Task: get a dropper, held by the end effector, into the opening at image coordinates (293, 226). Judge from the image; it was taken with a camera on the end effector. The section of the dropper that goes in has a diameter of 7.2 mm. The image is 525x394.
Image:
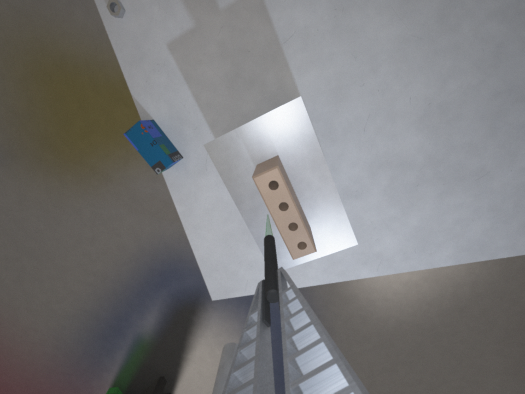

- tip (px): (267,214)
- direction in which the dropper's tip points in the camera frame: [0.00, -0.29, 0.96]
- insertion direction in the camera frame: [0.07, -0.34, 0.94]
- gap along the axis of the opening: 3 mm
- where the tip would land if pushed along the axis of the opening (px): (267,213)
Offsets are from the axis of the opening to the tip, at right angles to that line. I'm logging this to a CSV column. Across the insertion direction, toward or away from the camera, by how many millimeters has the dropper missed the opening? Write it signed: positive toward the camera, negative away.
15
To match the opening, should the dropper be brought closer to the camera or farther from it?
Farther
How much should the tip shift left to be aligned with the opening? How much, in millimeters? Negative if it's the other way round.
-26
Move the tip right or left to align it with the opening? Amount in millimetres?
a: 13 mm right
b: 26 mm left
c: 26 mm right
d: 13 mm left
c
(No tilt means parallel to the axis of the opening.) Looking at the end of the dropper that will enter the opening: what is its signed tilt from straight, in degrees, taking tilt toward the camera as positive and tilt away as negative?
-3°
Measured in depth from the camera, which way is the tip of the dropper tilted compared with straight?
Away from the camera
